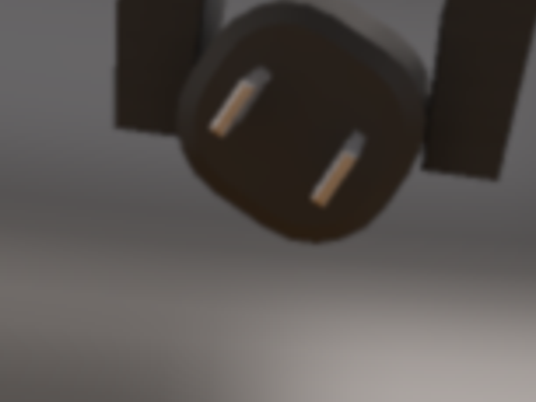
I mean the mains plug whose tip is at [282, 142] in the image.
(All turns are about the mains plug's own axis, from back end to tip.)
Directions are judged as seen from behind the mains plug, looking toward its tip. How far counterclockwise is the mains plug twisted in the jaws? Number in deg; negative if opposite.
27
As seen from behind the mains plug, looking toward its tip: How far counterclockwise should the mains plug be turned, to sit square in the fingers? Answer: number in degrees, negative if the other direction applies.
-27
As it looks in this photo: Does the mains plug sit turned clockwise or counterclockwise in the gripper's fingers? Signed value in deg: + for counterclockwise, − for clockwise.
-27
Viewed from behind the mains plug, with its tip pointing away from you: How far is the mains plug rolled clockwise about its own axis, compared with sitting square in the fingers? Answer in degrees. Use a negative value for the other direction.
-27
